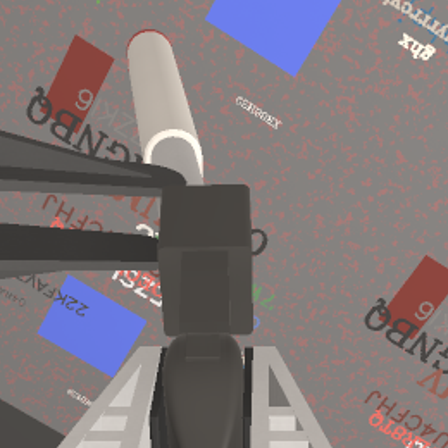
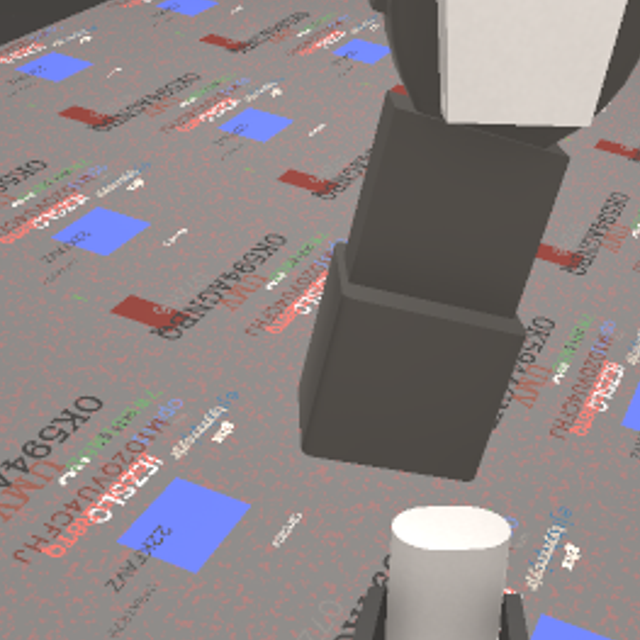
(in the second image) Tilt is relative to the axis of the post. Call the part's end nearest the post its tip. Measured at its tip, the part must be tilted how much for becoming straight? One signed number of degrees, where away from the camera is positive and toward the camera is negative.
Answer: -5°

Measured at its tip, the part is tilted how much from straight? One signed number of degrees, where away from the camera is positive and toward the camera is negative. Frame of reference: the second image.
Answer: +5°

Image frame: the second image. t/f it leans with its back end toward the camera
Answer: true

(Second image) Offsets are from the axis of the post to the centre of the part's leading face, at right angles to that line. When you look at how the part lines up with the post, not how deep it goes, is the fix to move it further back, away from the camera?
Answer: No

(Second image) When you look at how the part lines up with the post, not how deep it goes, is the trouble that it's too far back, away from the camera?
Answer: Yes

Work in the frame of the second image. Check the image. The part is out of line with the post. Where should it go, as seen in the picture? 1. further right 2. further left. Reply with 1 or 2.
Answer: 1

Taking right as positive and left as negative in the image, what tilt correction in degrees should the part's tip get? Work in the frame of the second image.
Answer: 12°

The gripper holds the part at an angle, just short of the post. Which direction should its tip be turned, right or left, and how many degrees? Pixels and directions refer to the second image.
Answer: Right, 12 degrees
